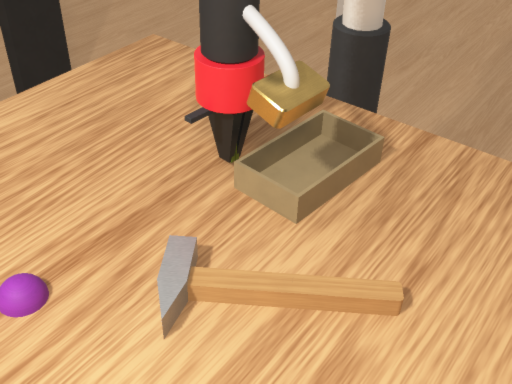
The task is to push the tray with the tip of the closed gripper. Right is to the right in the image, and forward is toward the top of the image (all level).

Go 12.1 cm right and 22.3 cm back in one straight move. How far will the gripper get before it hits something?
About 2.2 cm
